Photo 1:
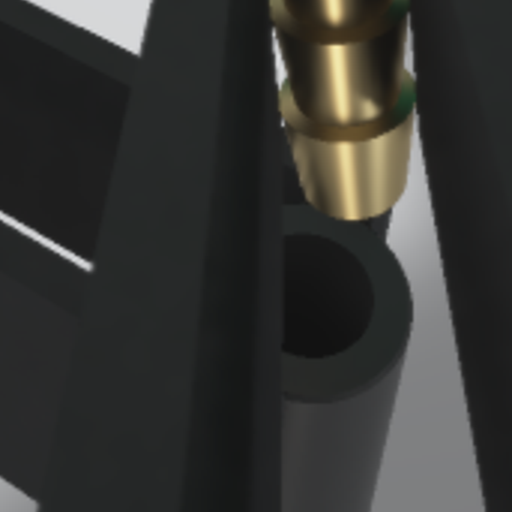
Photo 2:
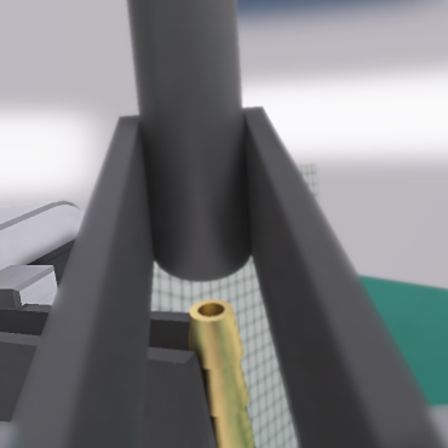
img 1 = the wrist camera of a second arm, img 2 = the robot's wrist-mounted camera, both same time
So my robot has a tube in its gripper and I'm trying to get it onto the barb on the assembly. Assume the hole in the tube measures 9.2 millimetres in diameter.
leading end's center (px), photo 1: [307, 292]
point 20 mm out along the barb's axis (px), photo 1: [374, 412]
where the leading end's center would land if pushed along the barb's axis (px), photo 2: [210, 324]
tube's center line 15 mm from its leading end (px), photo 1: [285, 426]
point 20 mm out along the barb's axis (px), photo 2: [196, 183]
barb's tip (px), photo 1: [354, 178]
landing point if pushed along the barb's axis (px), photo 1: [294, 163]
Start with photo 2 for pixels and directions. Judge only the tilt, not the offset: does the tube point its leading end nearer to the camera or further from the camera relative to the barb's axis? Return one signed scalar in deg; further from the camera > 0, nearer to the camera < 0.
13
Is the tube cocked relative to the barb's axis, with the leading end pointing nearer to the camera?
no
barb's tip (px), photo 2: [211, 309]
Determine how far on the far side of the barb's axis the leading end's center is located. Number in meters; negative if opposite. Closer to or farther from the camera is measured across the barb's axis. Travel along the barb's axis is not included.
-0.0042
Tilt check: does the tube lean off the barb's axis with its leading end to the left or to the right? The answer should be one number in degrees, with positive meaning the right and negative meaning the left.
-2
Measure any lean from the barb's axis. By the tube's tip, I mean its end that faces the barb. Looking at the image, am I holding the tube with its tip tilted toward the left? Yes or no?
Yes
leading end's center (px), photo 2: [202, 250]
